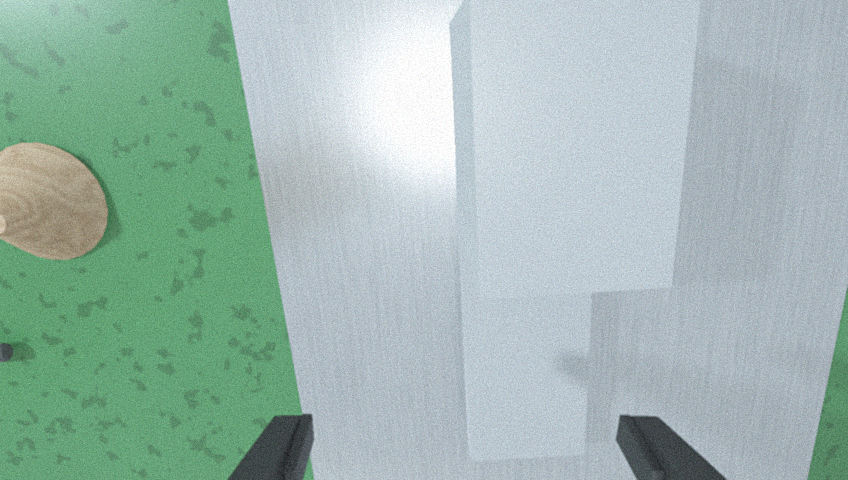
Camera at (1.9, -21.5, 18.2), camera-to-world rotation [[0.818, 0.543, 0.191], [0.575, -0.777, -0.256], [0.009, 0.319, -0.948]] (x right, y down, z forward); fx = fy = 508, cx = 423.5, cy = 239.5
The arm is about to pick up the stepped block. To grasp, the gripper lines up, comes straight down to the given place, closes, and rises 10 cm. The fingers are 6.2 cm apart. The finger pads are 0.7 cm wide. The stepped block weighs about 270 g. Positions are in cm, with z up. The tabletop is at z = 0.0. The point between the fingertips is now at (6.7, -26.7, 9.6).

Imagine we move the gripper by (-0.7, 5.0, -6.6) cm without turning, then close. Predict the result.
It's held firmly, and lifts cleanly.
